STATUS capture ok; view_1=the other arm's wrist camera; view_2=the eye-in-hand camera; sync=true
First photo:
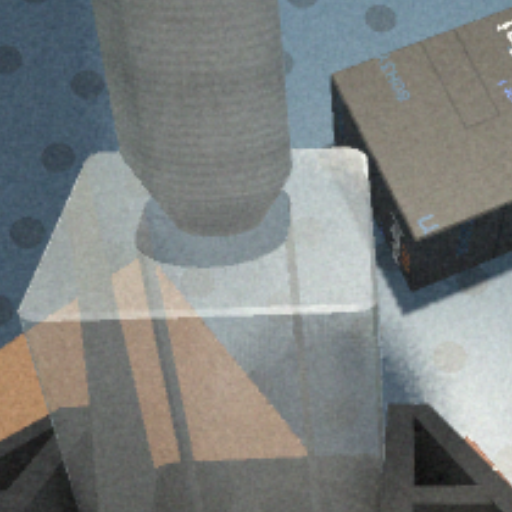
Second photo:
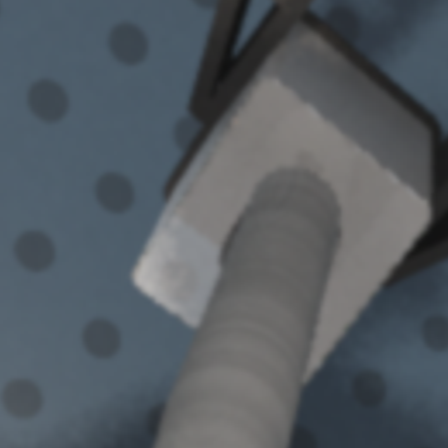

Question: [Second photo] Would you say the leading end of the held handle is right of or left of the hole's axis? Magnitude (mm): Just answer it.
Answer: Right, 1.0 mm

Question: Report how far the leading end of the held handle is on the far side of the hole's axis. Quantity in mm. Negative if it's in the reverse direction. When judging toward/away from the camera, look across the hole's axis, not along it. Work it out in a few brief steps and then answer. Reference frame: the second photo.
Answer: The second photo: leading end at [293, 226], hole at [279, 247]
The first photo: leading end at [212, 212], hole at [215, 218]
Let g be the gap along the axis, d the offset away from the second photo's camera, and s the offset to the right in the second photo
s ≈ 1.0 mm
In the second photo it looks -2.8 mm out along the axis: 0.31 g + 0.95 d - 0.01 s = -2.8
In the first photo it looks 0.5 mm out along the axis: 0.92 g + 0.39 d - 0.08 s = 0.5
Solving: g = 2.2 mm, d = -3.6 mm
=> -3.6

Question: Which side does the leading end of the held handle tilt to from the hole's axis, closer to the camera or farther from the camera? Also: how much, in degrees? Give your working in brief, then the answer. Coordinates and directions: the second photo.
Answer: Leading end at [293, 226]
50 mm back along its center line: [237, 403]
If it were straight, that would be at [251, 391]
The difference has a component of 15.7 px farther from the camera
At about 10.17 px/mm, that's 15.7 / 10.17 = 1.5 mm
Its rear end leans asin(1.5 / 50) = 2° that way, so its leading end points closer to the camera
=> Closer, 2°

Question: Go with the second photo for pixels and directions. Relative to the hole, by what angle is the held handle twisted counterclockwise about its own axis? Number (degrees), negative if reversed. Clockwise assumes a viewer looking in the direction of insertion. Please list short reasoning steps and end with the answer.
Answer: Across its leading end, its midline runs from [267, 218] to [320, 233]
Matched to the hole, that would run from [271, 208] to [315, 243]
So it's rolled about 23° counterclockwise
=> 23

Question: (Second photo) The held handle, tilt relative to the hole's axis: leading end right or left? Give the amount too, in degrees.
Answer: Right, 1°

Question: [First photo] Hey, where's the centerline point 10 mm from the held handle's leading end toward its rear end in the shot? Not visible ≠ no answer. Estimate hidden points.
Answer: [192, 71]

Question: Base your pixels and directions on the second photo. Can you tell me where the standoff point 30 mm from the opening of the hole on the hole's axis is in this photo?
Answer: [255, 337]

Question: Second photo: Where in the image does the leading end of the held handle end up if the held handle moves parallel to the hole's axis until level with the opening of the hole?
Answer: [295, 220]

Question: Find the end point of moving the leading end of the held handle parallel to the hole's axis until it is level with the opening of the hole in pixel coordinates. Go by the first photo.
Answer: [216, 239]
